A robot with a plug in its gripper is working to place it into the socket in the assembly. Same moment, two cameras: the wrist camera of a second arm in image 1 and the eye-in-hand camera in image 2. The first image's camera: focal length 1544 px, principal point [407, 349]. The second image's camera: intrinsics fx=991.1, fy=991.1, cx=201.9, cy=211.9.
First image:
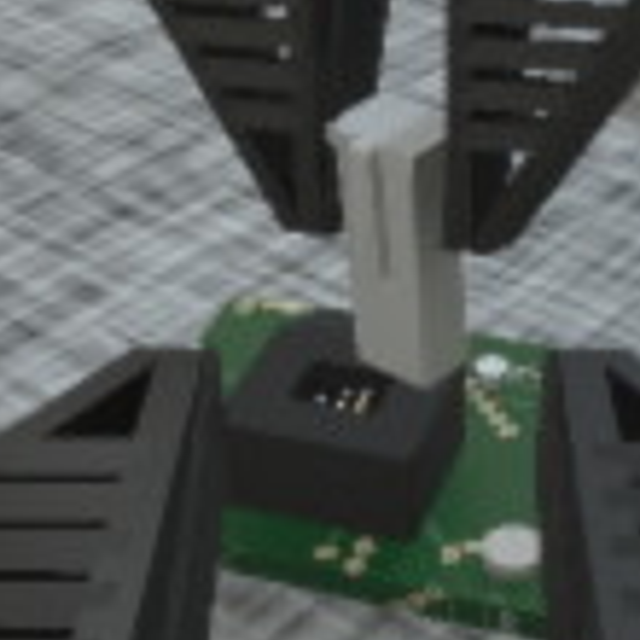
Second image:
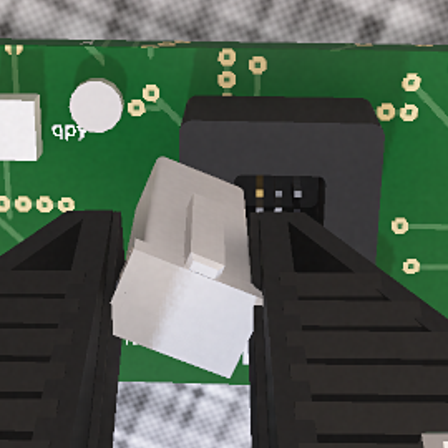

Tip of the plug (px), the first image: [413, 359]
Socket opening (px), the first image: [342, 385]
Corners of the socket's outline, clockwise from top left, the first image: [311, 358], [398, 374], [374, 414], [285, 397]
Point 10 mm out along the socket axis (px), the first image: [336, 304]
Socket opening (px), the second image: [278, 207]
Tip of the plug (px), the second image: [189, 200]
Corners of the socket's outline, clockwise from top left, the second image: [234, 174], [326, 176], [322, 239], [232, 237]
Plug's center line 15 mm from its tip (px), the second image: [185, 262]
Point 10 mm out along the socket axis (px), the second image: [281, 243]
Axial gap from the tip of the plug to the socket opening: 7.4 mm
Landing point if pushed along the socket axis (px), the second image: [193, 176]
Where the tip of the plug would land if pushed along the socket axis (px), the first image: [415, 420]
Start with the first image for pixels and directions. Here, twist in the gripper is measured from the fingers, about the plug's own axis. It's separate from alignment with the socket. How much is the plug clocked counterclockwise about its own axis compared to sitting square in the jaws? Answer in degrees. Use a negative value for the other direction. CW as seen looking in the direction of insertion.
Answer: -22.6
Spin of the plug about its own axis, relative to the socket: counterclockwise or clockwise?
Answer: Clockwise
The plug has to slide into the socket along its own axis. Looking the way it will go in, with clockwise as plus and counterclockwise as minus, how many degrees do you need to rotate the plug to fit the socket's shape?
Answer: -22.6°
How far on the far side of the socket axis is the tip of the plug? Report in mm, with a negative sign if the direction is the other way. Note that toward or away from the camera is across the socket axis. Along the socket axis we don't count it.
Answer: -6.3
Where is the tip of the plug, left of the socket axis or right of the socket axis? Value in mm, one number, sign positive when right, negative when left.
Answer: 7.1
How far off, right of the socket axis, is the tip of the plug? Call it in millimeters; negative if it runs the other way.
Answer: 7.1
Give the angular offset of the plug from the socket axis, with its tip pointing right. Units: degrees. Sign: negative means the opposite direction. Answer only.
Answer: 2.1
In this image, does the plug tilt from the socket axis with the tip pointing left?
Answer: No
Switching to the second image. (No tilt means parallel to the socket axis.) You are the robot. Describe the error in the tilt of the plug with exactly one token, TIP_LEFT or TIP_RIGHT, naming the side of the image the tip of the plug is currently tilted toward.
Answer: TIP_LEFT
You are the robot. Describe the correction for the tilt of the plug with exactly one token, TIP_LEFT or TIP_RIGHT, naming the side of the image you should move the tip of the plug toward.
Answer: TIP_RIGHT
